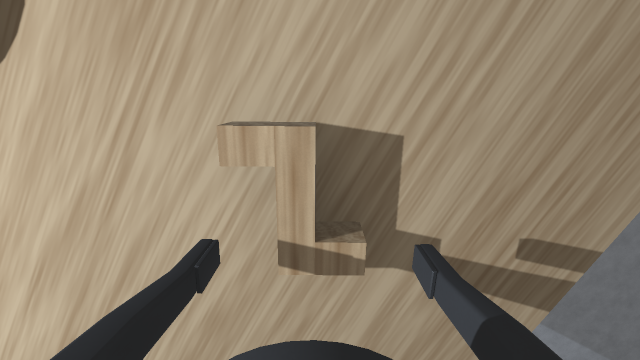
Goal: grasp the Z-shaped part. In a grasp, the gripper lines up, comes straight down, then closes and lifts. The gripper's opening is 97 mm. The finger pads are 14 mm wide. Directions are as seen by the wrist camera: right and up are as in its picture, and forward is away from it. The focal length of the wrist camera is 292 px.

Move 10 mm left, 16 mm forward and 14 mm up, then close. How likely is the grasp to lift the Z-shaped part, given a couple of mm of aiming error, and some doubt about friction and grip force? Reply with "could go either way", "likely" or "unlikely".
likely

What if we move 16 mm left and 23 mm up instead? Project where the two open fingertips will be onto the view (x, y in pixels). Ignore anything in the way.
[188, 204] and [382, 209]

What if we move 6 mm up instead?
[219, 238] and [413, 243]

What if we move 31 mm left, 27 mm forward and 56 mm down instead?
[183, 334] and [346, 337]

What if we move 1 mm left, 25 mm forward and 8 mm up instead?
[233, 227] and [398, 231]

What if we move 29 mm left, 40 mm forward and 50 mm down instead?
[195, 315] and [347, 318]

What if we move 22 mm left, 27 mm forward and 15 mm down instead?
[198, 265] and [361, 269]

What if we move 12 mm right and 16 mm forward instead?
[250, 245] and [424, 249]

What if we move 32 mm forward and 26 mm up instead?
[237, 195] and [396, 199]
